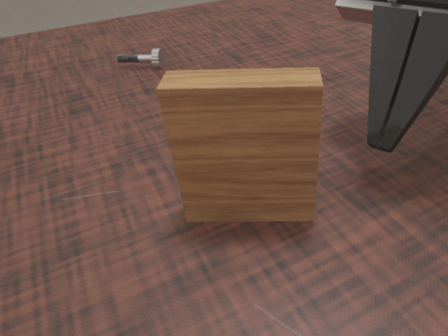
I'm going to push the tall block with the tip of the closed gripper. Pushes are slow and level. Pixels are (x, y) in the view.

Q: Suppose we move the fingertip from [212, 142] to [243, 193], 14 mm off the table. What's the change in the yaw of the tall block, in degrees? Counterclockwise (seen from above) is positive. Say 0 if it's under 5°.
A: 17
